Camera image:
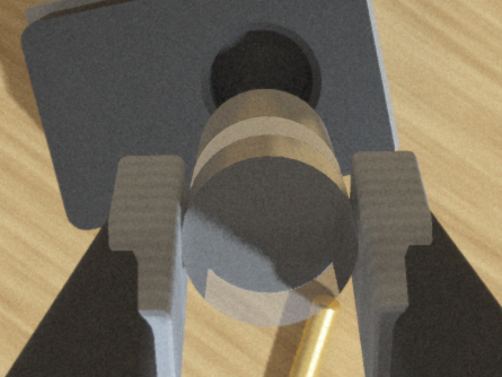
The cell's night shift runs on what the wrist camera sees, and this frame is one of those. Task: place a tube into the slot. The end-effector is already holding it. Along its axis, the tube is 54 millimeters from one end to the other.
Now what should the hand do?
It's lined up and straight, so slide it straight in.
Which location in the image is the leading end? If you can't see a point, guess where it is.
[265, 153]
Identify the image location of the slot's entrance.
[261, 83]
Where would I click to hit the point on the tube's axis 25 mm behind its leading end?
[266, 188]
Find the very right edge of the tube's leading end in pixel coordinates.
[324, 153]
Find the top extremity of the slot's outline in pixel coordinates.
[261, 30]
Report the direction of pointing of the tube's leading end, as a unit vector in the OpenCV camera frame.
[-0.01, -0.24, 0.97]
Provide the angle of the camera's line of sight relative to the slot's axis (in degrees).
9
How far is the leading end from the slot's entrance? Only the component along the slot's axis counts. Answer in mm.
Hard to tell when looking along the axis: about 54 to 83 mm. A side view would settle it.
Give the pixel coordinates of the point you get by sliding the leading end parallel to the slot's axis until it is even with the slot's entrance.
[261, 82]
